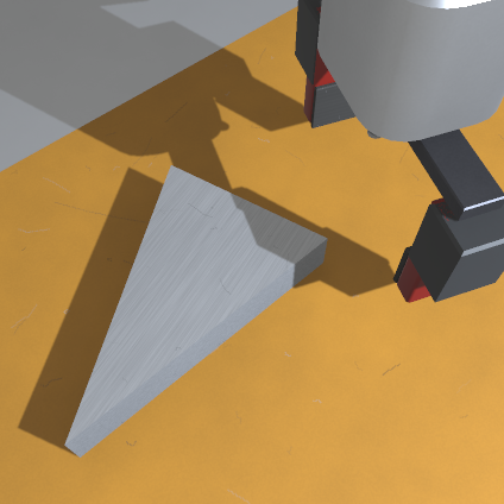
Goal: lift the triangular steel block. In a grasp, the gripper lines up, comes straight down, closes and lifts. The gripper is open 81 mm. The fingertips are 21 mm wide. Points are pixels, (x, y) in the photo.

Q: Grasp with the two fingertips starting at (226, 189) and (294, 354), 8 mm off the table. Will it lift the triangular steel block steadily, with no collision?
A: No.
